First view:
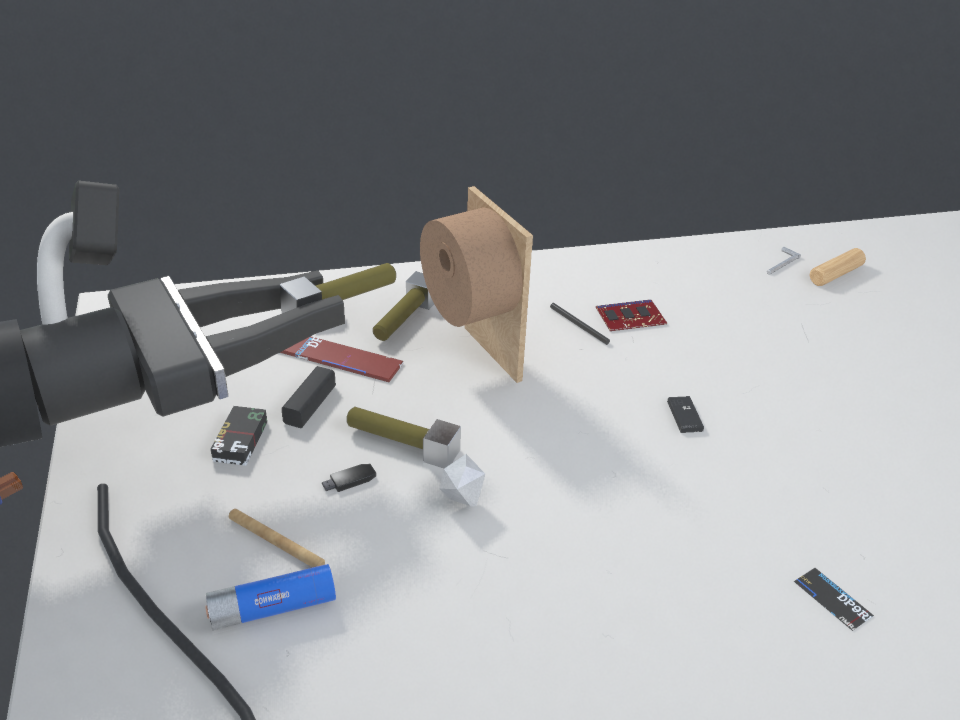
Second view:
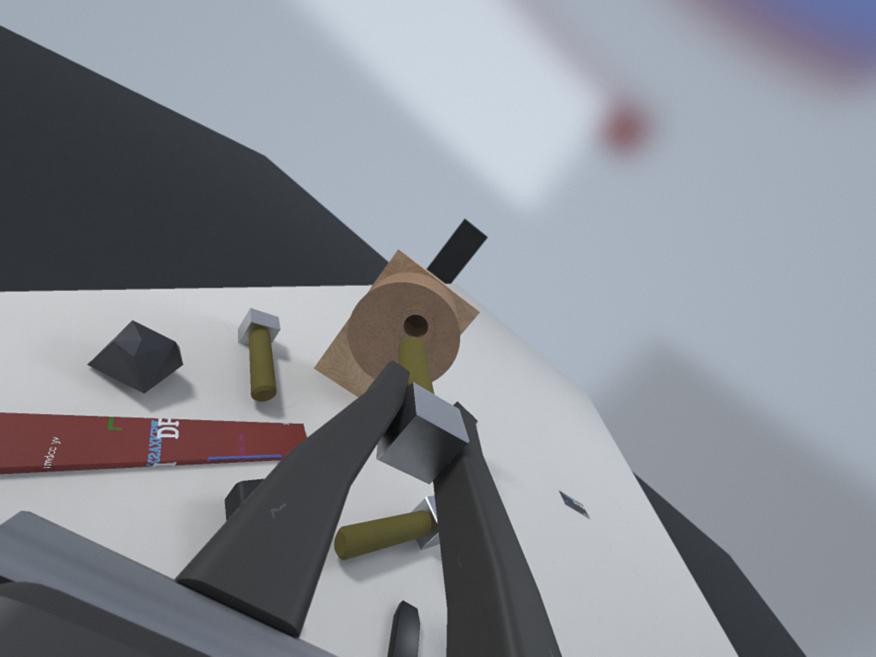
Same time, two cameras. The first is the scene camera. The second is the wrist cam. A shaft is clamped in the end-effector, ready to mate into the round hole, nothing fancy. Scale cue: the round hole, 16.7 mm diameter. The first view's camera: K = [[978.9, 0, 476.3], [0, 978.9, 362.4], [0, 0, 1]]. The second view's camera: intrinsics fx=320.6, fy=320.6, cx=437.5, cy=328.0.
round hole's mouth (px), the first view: (444, 260)
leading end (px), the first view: (392, 272)
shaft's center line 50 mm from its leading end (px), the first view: (328, 293)
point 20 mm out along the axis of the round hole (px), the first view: (419, 267)
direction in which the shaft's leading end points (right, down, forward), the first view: [0.78, -0.32, 0.54]
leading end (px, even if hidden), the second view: (411, 347)
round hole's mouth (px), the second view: (415, 326)
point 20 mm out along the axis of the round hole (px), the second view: (412, 336)
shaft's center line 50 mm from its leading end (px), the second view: (417, 398)
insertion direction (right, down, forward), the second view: [0.02, -0.32, 0.95]
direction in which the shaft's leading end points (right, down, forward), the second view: [-0.13, -0.37, 0.92]
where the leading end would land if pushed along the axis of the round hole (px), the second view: (417, 324)
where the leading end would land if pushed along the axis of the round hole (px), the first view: (444, 258)

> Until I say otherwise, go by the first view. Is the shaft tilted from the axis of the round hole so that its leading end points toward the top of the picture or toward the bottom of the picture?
up

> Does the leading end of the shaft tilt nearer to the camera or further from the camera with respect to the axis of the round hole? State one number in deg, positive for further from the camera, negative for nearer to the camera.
8.6

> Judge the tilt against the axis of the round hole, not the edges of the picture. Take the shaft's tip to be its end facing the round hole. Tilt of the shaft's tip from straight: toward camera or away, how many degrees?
Away, 8.6°

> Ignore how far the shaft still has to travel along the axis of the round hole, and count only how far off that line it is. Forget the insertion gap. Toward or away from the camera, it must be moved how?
Away from the camera

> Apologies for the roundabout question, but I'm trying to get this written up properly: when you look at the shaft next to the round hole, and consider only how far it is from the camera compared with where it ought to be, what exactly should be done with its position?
Move it farther from the camera
